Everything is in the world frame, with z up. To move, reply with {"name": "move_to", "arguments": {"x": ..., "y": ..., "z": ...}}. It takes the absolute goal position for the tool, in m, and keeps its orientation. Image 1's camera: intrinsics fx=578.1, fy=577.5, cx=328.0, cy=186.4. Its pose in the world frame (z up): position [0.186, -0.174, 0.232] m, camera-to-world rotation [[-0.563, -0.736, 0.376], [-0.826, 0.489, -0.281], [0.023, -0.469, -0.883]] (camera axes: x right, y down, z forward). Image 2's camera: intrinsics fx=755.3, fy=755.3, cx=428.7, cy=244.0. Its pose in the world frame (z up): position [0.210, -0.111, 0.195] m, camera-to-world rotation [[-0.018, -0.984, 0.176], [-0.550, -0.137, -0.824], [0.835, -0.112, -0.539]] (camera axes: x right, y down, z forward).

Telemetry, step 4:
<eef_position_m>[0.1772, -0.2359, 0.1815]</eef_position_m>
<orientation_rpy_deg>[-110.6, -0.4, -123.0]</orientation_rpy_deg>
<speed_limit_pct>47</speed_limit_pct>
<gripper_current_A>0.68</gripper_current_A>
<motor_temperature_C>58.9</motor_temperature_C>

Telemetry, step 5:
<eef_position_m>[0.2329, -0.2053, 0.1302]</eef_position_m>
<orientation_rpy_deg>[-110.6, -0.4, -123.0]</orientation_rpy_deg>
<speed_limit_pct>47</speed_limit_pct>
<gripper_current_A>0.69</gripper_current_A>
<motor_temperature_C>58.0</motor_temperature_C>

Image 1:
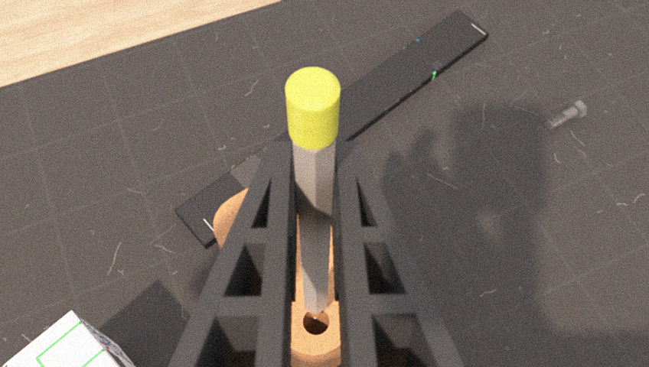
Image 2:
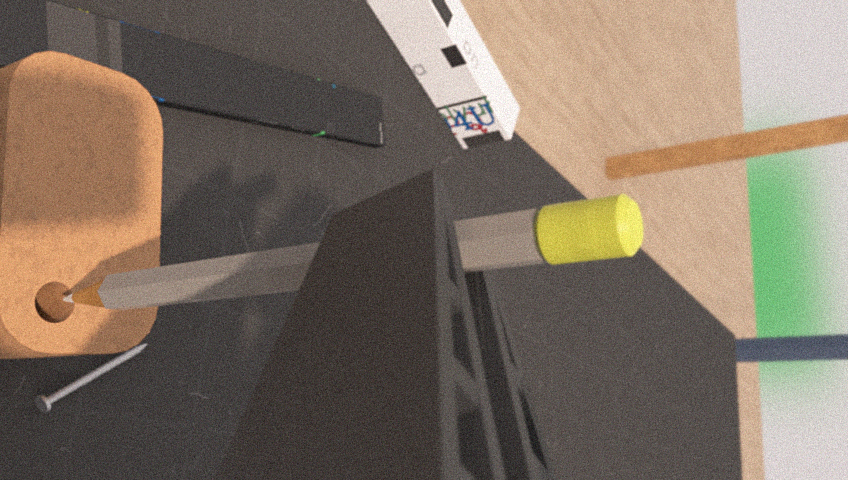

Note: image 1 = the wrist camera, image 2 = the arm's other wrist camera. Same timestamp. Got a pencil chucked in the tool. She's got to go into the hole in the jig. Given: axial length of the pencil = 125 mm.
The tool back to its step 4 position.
{"name": "move_to", "arguments": {"x": 0.1772, "y": -0.2359, "z": 0.1815}}
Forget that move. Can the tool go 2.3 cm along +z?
{"name": "move_to", "arguments": {"x": 0.2329, "y": -0.2053, "z": 0.1532}}
